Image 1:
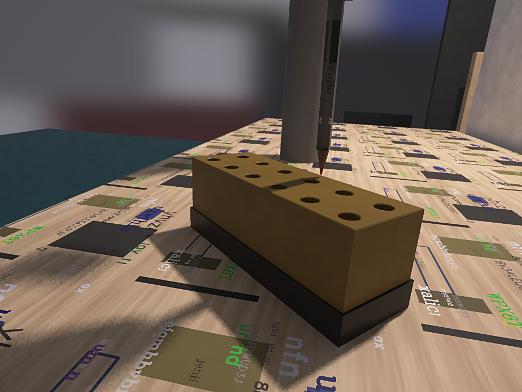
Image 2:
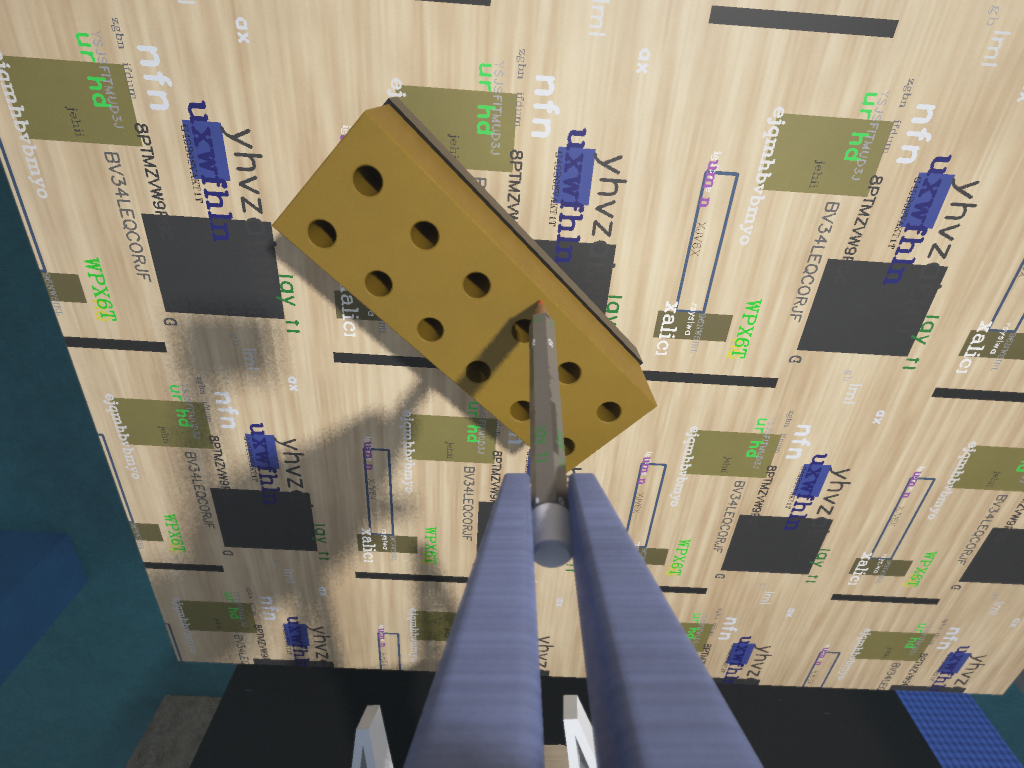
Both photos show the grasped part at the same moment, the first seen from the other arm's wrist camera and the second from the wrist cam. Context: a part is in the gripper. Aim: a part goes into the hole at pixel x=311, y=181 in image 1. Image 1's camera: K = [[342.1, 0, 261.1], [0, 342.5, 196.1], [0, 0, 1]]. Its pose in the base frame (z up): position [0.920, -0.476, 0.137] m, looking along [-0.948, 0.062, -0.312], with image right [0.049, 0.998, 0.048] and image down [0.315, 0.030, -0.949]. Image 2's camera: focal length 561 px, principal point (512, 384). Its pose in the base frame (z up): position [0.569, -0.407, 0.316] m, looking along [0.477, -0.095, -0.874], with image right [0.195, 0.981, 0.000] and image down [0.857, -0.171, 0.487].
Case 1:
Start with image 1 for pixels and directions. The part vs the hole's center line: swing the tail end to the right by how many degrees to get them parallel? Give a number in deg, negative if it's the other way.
1.0

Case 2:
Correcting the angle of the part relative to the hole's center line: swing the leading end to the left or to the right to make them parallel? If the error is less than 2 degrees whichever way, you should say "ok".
ok

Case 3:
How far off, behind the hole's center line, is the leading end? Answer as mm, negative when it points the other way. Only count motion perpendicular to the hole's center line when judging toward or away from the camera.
16

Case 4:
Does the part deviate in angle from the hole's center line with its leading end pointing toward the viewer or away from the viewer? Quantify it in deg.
6.3 degrees away
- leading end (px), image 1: (321, 174)
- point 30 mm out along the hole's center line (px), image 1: (315, 140)
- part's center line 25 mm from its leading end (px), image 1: (323, 143)
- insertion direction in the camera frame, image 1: [-0.05, 0.95, 0.31]
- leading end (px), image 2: (540, 301)
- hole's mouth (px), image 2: (524, 331)
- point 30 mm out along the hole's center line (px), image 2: (525, 359)
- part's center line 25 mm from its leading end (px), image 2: (541, 328)
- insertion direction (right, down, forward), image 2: [0.00, -0.49, 0.87]
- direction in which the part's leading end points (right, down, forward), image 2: [0.02, -0.58, 0.81]
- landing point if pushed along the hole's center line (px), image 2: (540, 299)
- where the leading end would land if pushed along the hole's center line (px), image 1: (320, 176)

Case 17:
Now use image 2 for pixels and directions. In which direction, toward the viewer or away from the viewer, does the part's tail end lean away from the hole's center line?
away

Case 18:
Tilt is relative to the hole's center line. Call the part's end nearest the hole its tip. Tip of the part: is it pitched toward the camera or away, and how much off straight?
Toward, 6.2°

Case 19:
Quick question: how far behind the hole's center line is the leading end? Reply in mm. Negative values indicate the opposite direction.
-15

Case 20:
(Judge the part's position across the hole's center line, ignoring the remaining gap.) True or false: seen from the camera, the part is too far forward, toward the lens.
True
